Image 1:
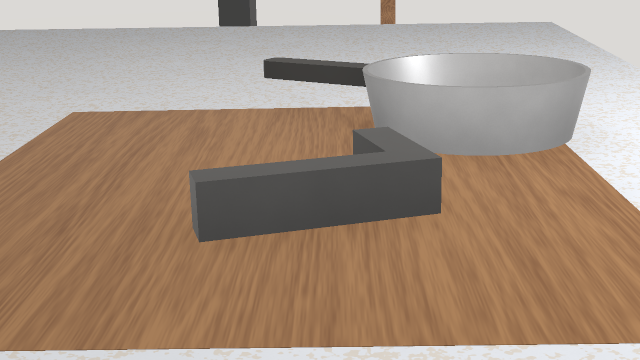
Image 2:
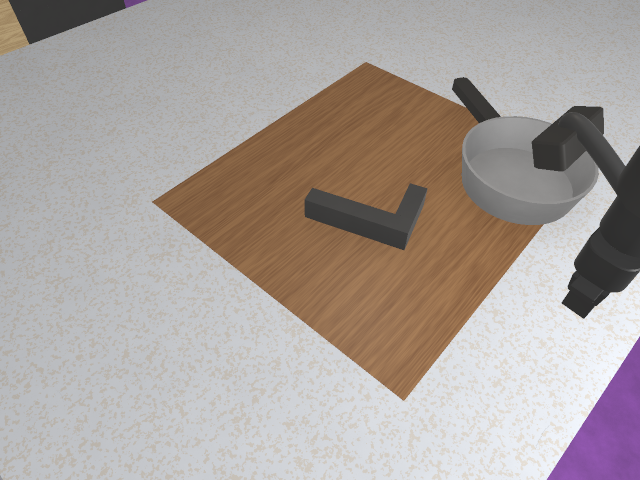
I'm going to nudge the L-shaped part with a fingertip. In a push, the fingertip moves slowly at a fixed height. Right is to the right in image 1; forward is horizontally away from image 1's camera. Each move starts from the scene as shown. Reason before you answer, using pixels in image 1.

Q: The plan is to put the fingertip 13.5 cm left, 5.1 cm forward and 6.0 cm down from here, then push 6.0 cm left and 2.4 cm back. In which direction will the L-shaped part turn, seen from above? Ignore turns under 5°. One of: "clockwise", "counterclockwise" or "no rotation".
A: Center of mass: (340, 183)
Path: (498, 165) to (394, 179)
Looking along the push, its line passes 0.1 cm right of the center of mass.
That leaves almost no lever to turn it.
Answer: no rotation

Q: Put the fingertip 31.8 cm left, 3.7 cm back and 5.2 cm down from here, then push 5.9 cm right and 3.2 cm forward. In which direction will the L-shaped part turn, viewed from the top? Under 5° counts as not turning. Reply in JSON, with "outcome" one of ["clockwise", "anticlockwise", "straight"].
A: Center of mass: (340, 183)
Path: (134, 208) to (268, 185)
The line of the push goes through the center of mass.
That leaves almost no lever to turn it.
Answer: {"outcome": "straight"}

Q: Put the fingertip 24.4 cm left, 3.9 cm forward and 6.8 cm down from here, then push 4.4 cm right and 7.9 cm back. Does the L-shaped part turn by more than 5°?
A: Center of mass: (340, 183)
Path: (301, 188) to (393, 237)
Looking along the push, its line passes 0.7 cm right of the center of mass.
Pushing on the right turns it counterclockwise.
Answer: Yes

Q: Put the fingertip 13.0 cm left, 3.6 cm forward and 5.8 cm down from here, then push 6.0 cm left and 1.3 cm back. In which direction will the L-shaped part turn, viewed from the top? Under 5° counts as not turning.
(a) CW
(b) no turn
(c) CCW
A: Center of mass: (340, 183)
Path: (513, 169) to (403, 178)
The line of the push goes through the center of mass.
That leaves almost no lever to turn it.
Answer: b

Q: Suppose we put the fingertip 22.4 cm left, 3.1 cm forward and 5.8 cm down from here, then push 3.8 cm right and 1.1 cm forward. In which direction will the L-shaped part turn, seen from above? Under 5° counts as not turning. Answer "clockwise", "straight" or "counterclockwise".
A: Center of mass: (340, 183)
Path: (339, 173) to (407, 166)
Looking along the push, its line passes 1.6 cm left of the center of mass.
Pushing on the left turns it clockwise.
Answer: clockwise
